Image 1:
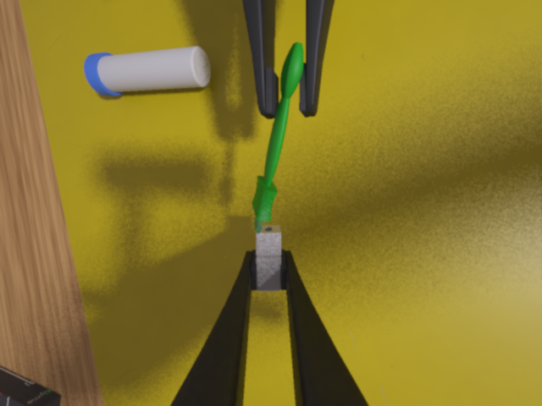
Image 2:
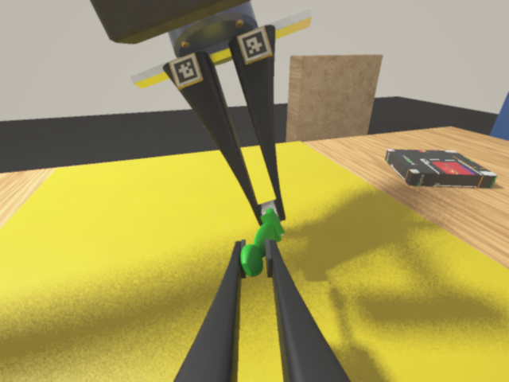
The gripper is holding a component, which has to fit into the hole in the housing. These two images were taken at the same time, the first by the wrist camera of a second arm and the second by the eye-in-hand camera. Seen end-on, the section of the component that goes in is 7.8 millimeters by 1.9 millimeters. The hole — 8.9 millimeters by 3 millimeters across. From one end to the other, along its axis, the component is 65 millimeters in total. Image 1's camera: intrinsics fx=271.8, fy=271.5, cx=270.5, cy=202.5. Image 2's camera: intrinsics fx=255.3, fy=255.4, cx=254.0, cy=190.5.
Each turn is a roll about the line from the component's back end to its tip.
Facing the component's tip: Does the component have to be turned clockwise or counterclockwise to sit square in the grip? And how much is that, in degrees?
Counterclockwise, 26.3°

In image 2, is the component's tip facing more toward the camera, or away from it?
Away

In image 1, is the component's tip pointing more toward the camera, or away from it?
Away
